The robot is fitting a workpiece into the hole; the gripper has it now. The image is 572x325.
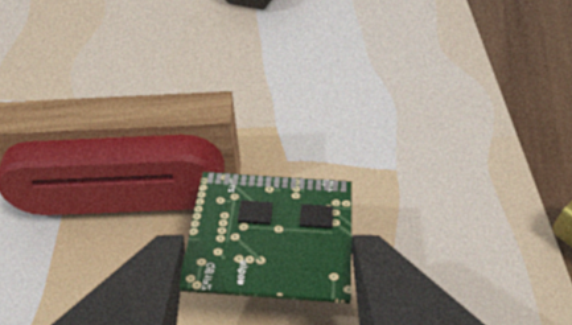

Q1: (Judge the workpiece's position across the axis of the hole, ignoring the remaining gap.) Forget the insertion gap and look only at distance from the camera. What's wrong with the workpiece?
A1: Too close to the camera.

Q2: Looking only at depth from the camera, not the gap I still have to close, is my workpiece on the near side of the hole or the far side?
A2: It's on the near side.

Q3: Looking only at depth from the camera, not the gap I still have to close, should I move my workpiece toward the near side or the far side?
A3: Toward the far side.

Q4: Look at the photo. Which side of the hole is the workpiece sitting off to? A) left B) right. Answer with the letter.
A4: B

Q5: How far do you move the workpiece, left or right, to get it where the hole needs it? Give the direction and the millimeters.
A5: 43.0 mm left

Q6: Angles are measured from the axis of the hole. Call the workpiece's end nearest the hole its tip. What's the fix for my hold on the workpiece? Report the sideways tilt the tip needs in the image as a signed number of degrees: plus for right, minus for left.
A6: -5°

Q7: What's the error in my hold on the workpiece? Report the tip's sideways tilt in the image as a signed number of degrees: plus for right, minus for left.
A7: 5°

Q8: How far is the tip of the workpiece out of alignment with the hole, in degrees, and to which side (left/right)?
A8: 5 degrees, right

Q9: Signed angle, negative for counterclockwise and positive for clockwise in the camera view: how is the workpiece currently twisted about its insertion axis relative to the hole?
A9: 3°

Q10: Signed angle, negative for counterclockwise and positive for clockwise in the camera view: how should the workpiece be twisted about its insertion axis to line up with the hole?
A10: -3°
